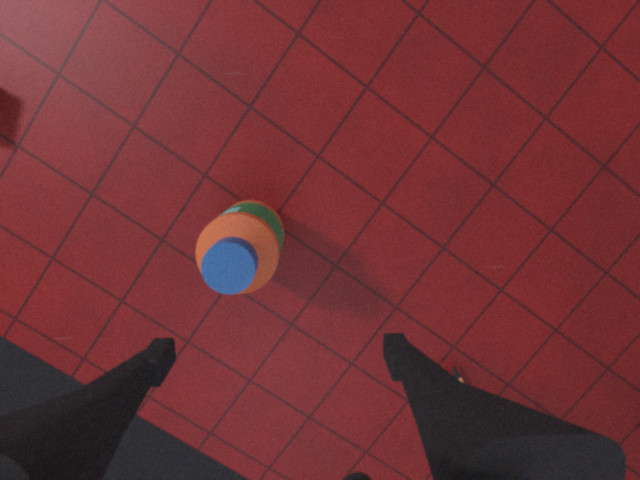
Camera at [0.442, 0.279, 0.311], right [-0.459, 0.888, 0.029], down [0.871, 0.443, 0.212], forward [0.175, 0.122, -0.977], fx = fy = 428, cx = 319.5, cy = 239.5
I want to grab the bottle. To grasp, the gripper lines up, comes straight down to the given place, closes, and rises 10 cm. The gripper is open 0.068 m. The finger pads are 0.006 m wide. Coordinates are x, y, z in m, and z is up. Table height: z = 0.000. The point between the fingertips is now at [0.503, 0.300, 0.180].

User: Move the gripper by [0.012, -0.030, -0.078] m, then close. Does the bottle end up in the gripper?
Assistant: No
